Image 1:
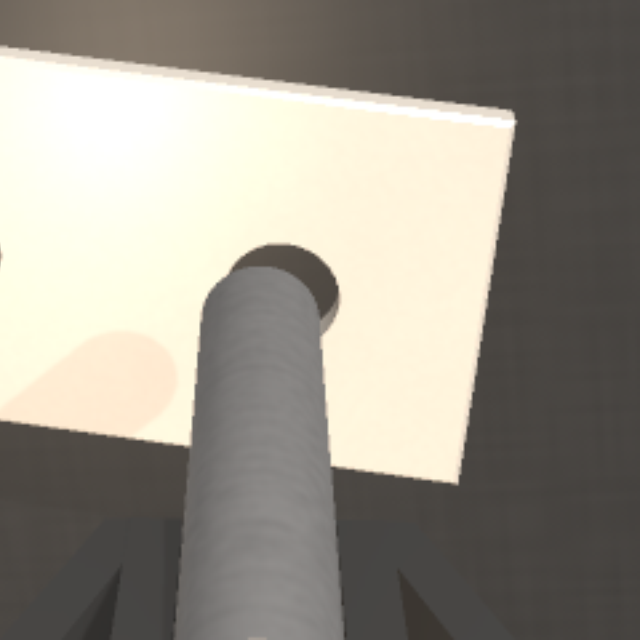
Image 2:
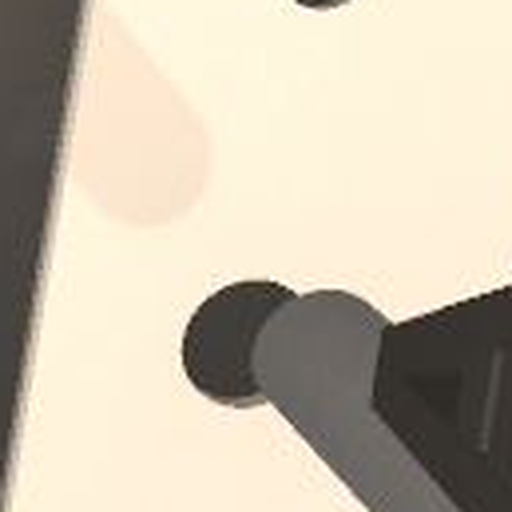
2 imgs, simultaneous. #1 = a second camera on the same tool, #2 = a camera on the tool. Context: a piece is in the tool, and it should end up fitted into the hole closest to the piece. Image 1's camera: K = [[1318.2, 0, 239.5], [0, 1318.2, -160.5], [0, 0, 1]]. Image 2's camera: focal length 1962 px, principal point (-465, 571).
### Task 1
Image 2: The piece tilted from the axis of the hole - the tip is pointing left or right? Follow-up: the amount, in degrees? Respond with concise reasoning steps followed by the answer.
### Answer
Tip at (319, 353)
10 mm back along its center line: (377, 408)
If it were straight, that would be at (374, 399)
The difference has a component of 4.1 px right
At about 18.25 px/mm, that's 4.1 / 18.25 = 0.2 mm
Its back end leans asin(0.2 / 10) = 1° that way, so its tip points left
Final answer: Left, 1°
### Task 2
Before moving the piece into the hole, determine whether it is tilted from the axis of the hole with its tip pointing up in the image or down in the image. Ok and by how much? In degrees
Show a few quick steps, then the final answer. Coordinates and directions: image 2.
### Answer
Tip at (319, 353)
10 mm back along its center line: (377, 408)
If it were straight, that would be at (374, 399)
The difference has a component of 9.4 px down in the image
At about 17.4 px/mm, that's 9.4 / 17.4 = 0.5 mm
Its back end leans asin(0.5 / 10) = 3° that way, so its tip points up in the image
Final answer: Up, 3°
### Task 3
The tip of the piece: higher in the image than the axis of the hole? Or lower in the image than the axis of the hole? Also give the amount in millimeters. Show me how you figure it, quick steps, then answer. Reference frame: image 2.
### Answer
Tip at (319, 353), hole at (248, 344)
Gap along the axis ≈ 6.8 mm
Pushed straight in, it lands at (286, 326)
Its miss has a component of 19.4 px up in the image
Scale that way ≈ 15.36 px/mm
Offset = 19.4 / 15.36 = 1.3 mm
Final answer: Higher, 1.3 mm
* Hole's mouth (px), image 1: (281, 296)
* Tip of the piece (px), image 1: (260, 320)
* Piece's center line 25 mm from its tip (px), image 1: (259, 598)
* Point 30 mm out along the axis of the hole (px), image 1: (257, 617)
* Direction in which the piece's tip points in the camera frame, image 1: [0.02, -0.19, 0.98]
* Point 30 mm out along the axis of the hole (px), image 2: (414, 496)
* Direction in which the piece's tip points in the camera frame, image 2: [0.04, -0.41, 0.91]
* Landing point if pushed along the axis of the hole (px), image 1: (265, 268)
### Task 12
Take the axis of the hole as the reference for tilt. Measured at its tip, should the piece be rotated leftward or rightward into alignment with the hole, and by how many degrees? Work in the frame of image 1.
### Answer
Rightward, 3°
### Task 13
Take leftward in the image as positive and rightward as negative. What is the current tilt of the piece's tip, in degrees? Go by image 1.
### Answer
3°
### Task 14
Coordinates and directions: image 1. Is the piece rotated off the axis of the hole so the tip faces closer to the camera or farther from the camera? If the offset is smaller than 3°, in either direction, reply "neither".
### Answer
neither
